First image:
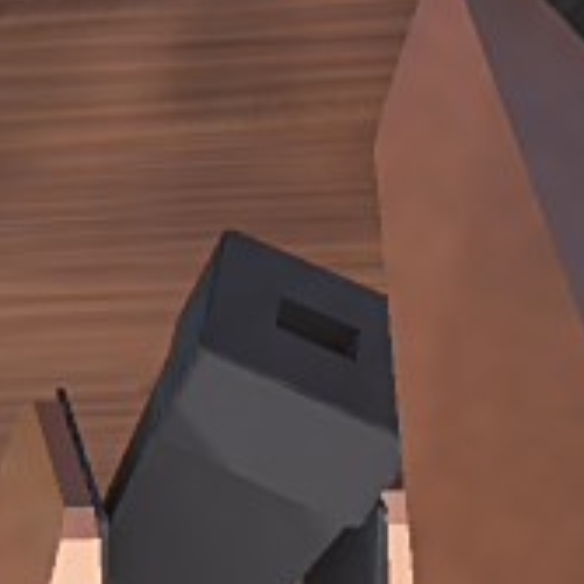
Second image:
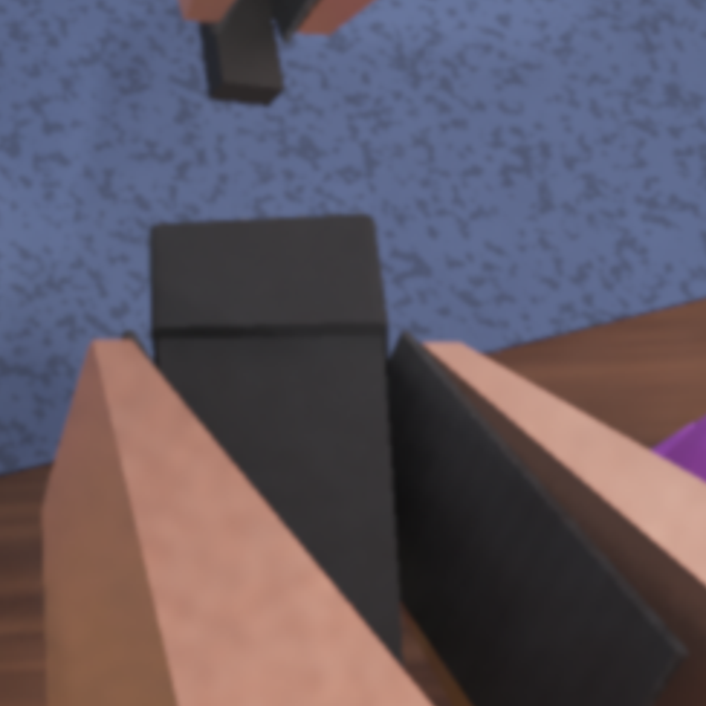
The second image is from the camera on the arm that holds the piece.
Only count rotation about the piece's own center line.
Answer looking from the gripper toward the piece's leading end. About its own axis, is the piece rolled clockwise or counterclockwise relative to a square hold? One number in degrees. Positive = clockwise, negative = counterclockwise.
-24.3
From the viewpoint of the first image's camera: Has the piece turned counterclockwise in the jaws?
no
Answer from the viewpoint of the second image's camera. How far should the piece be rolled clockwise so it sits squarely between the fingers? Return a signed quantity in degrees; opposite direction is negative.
24.3
